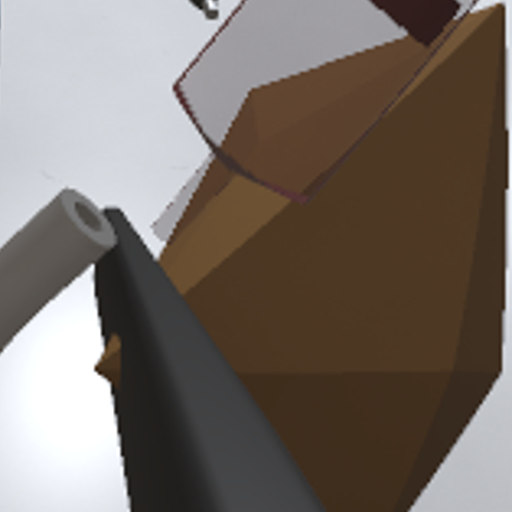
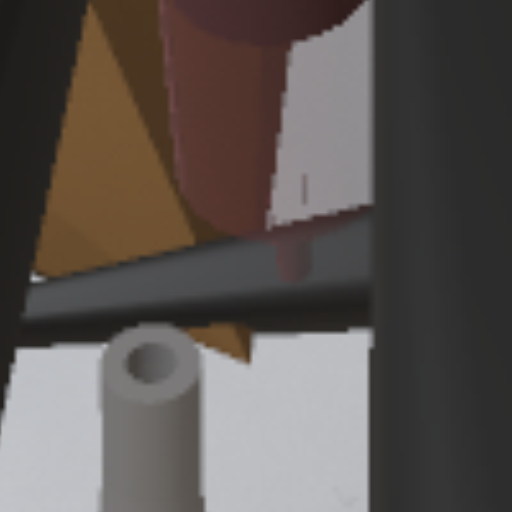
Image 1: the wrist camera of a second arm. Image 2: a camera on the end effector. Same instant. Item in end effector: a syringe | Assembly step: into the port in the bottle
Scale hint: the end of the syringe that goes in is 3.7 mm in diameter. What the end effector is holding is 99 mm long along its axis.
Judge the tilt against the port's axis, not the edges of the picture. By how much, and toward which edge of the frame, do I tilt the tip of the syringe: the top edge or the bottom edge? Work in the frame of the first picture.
6.4° toward the top edge
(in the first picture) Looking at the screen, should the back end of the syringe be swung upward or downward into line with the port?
downward
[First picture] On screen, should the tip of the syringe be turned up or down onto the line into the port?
up
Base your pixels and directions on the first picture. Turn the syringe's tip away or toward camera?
away
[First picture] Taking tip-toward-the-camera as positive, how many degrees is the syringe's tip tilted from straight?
1.7 degrees
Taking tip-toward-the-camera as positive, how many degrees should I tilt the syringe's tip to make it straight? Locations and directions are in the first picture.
-1.7 degrees
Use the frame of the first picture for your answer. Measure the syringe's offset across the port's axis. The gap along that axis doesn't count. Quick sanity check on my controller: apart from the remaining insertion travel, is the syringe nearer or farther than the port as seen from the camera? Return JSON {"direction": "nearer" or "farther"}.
{"direction": "nearer"}
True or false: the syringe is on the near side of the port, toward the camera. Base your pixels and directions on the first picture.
True
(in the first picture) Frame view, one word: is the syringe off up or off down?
down
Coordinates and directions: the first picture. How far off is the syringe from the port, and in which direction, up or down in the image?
7.6 mm down
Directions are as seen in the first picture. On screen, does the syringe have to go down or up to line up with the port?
Up
